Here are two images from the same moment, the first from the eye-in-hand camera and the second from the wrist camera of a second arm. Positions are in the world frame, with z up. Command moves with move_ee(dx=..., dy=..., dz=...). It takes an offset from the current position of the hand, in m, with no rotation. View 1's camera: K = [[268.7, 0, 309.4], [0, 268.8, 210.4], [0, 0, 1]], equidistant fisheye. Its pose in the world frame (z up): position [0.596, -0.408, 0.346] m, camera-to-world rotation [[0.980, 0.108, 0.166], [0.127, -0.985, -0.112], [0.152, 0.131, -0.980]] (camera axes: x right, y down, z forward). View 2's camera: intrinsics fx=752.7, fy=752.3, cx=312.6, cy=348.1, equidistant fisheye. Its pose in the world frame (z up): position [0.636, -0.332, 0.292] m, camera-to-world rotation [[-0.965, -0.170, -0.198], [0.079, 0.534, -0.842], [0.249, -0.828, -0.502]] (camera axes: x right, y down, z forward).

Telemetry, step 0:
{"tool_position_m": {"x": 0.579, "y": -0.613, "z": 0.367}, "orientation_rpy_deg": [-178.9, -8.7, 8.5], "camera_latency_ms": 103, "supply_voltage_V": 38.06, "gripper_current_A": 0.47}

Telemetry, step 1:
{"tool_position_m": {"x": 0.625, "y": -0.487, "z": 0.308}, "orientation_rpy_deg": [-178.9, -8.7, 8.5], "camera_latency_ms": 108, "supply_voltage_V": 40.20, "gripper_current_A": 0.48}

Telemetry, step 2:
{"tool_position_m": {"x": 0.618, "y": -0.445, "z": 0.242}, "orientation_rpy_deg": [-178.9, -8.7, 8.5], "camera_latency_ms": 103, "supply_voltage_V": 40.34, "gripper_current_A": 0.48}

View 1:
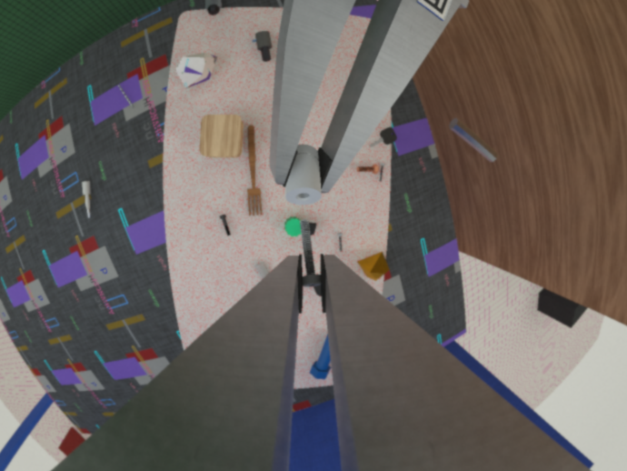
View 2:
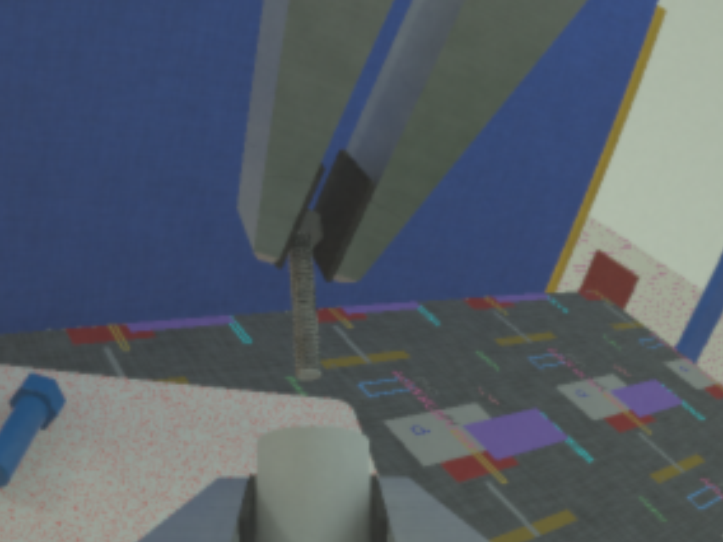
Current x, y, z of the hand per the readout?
{"x": 0.618, "y": -0.445, "z": 0.242}
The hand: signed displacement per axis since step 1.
{"x": -0.007, "y": 0.042, "z": -0.066}
